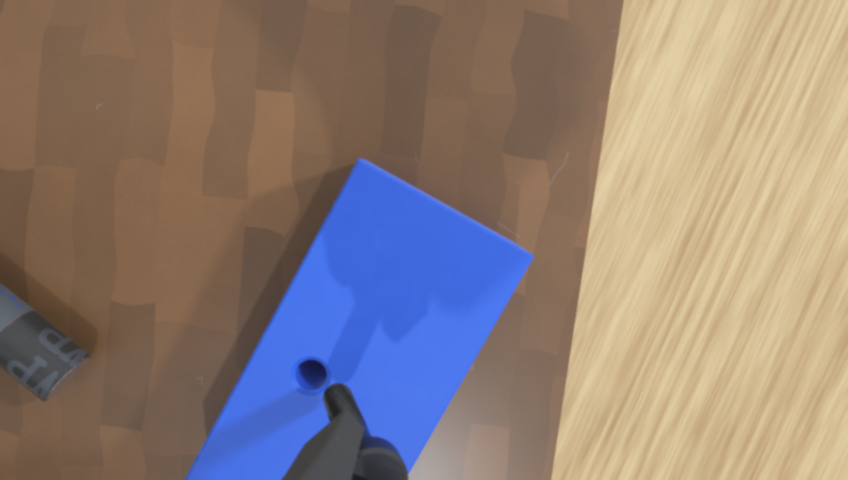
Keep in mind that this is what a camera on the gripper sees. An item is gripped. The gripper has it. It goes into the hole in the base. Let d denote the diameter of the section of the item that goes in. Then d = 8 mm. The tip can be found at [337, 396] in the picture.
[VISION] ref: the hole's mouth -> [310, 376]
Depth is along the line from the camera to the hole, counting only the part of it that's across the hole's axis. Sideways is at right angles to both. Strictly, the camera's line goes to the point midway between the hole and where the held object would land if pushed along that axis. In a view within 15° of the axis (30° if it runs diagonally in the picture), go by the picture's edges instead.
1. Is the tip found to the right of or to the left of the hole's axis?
Right
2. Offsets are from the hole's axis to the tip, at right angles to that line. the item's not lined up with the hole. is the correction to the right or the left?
to the left
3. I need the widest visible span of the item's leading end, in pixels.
29 px
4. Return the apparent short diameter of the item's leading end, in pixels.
26 px
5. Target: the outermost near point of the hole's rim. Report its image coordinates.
[315, 361]
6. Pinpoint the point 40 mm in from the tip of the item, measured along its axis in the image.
[365, 468]
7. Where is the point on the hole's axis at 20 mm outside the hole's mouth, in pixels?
[298, 402]
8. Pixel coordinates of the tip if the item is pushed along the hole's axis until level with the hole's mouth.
[340, 385]
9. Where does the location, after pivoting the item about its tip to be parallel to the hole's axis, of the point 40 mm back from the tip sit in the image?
[316, 464]
